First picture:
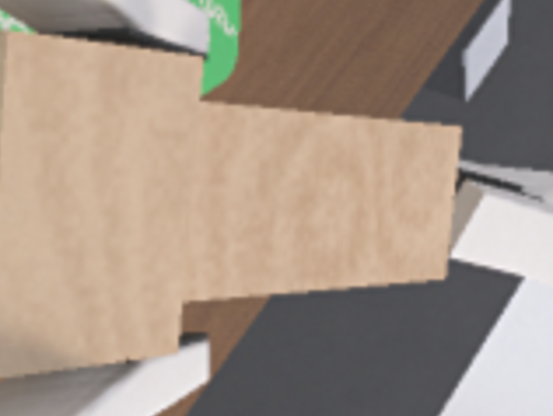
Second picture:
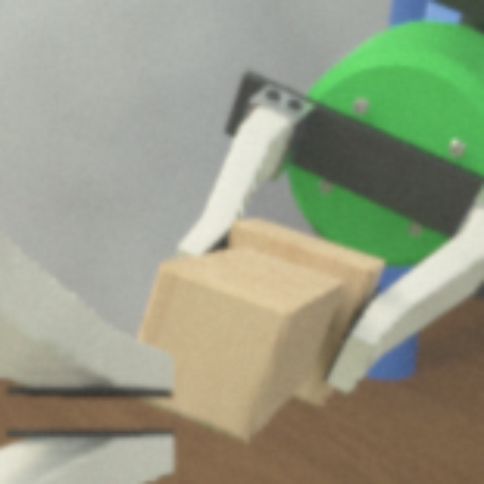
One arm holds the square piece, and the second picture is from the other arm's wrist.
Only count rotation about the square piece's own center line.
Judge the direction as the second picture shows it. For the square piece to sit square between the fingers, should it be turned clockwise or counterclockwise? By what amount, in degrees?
7° clockwise
